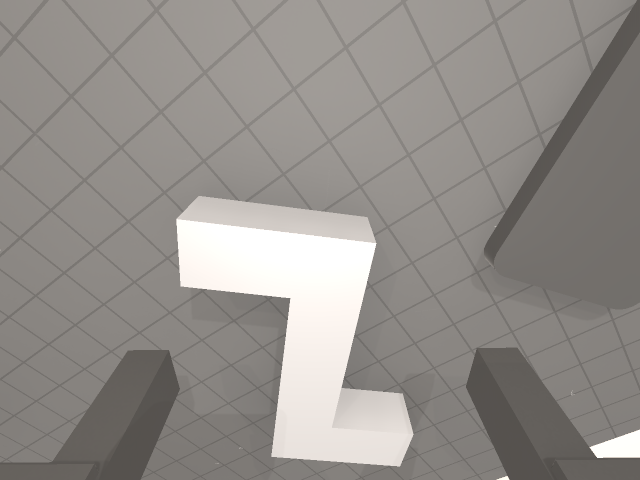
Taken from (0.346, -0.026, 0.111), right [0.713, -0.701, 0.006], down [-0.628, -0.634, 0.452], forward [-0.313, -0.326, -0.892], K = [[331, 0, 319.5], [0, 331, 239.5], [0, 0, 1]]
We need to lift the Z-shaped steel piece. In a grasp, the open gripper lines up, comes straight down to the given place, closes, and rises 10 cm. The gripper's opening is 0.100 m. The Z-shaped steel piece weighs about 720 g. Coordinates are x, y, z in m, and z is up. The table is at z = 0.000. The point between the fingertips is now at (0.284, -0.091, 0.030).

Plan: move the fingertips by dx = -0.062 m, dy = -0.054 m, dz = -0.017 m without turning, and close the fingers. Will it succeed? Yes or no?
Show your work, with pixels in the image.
Open fingertips: (209, 457) and (409, 456)
Their height above the table: 0.012 m
Way in: clear.
The fingers overlap it by 0.008 m from their tips.
They meet a corner or a slope.
That's too steep for friction to hold.
Answer: No

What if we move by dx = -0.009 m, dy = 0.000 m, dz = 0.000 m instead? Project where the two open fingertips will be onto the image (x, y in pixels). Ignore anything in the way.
(160, 381) and (447, 379)

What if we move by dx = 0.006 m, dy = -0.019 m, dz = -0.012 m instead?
(239, 359) and (498, 357)

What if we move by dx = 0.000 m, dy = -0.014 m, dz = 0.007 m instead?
(204, 405) and (501, 402)

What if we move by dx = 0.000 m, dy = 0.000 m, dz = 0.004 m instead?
(170, 378) and (475, 376)
